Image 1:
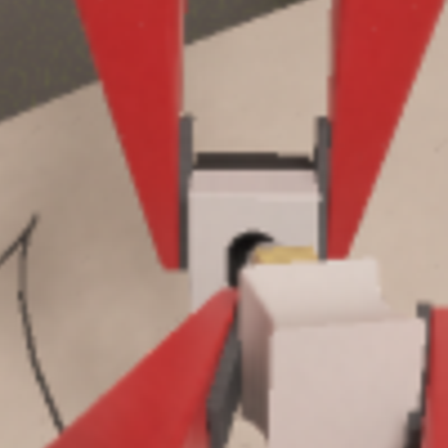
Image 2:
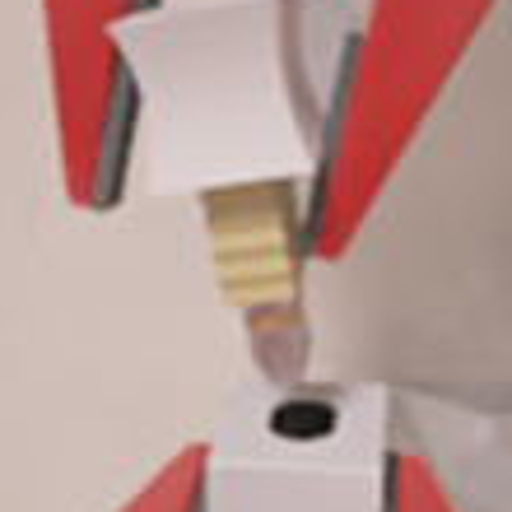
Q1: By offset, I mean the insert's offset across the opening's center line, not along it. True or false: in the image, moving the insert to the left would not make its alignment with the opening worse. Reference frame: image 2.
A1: False

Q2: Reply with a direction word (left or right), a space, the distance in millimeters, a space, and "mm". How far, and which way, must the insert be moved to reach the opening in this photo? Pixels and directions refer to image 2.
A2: right 2.0 mm

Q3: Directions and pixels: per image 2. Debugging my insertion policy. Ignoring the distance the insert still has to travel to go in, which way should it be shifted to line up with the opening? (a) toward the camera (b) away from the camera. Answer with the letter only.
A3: b

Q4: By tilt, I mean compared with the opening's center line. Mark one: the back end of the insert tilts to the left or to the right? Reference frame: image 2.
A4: left

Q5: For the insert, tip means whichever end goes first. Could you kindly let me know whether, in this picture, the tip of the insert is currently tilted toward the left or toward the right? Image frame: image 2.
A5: The tip is tilted toward the right.
